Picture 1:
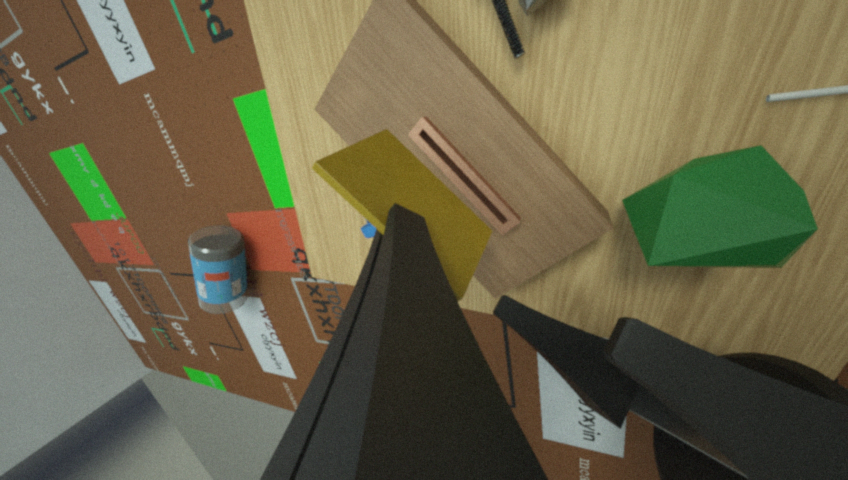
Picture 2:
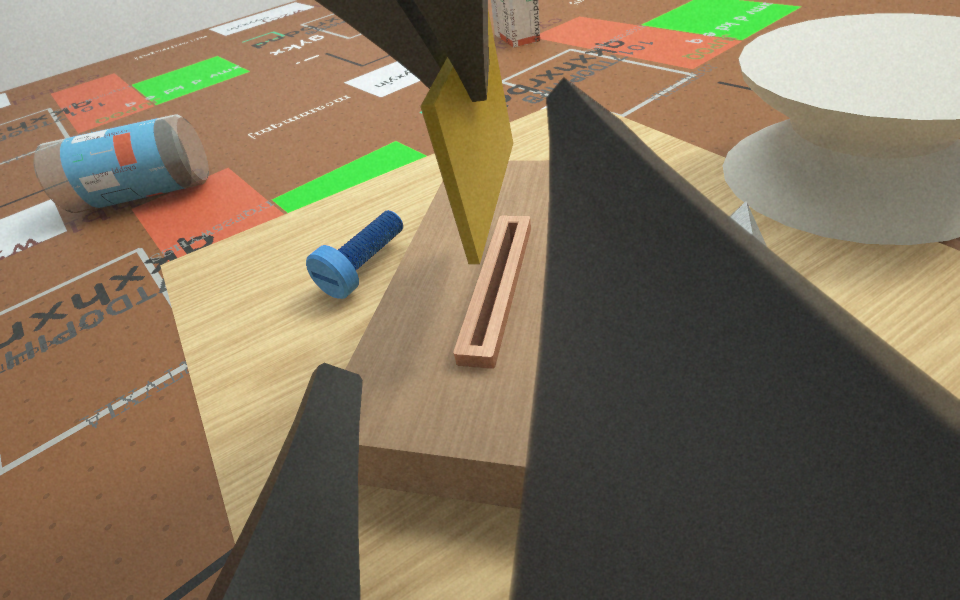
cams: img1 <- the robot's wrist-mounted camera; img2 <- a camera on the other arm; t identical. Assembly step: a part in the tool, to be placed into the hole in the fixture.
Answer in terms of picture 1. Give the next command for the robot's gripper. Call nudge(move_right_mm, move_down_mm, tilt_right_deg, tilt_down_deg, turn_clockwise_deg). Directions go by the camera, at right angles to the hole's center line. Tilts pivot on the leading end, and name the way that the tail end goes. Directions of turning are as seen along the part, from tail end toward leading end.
nudge(3.5, 4.7, 0, -5, 1)
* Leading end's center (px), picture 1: (438, 182)
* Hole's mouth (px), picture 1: (463, 177)
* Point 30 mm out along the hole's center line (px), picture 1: (444, 196)
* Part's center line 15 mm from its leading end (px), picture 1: (425, 196)
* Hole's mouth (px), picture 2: (496, 275)
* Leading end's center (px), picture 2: (493, 196)
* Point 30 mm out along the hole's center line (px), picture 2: (485, 199)
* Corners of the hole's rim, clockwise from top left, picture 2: (508, 222), (517, 222), (481, 345), (469, 344)
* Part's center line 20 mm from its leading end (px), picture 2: (480, 138)
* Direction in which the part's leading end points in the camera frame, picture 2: [0.21, 0.70, 0.68]
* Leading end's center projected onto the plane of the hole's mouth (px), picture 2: (503, 265)
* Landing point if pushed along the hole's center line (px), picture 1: (457, 168)

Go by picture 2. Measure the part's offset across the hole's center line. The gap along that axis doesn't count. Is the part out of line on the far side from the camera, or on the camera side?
On the far side from the camera, 5.2 mm.

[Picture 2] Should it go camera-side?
Yes.
